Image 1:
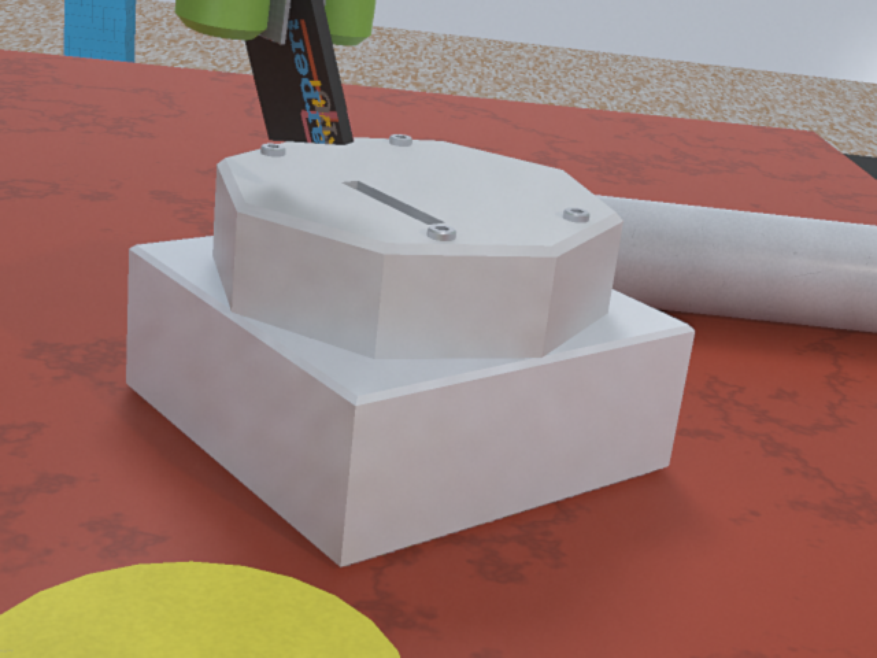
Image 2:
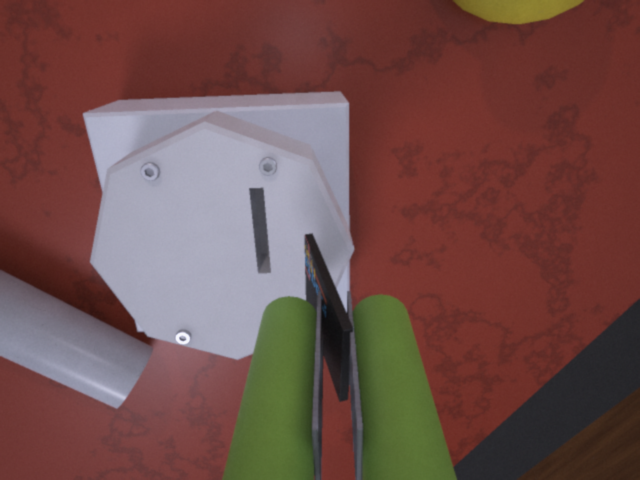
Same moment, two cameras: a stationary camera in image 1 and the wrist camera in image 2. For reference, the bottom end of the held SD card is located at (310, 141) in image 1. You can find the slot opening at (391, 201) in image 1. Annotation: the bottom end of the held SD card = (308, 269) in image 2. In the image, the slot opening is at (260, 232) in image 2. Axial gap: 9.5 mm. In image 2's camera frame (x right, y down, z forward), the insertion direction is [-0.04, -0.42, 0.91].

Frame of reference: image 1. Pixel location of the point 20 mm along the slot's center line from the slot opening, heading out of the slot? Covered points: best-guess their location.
(402, 86)
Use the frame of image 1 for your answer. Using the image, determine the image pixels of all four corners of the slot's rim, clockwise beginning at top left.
(340, 182), (358, 180), (445, 222), (427, 225)
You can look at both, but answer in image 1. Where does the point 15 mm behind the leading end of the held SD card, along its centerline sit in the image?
(289, 52)
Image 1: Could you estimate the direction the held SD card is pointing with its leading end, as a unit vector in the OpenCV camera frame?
[0.20, 0.92, 0.33]
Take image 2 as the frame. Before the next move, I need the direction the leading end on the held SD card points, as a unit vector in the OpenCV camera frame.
[-0.26, -0.59, 0.77]
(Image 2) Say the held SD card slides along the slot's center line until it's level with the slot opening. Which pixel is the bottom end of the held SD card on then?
(308, 253)
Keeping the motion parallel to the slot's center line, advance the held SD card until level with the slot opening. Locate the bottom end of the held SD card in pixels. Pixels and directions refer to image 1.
(306, 196)
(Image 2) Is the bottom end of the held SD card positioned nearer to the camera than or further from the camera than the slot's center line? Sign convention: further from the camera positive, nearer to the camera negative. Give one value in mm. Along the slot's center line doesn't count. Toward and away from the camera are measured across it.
+6
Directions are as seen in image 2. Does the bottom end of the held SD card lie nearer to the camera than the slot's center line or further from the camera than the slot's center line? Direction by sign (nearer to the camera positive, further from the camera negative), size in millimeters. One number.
-6
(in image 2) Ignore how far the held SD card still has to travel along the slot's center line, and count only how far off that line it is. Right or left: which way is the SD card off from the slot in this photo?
It's off to the right.
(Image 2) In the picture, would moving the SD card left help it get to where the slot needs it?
Yes
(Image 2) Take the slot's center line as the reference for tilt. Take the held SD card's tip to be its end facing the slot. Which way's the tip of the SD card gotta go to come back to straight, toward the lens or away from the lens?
Away
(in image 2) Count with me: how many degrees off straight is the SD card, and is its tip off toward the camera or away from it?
11.3 degrees, toward the camera.
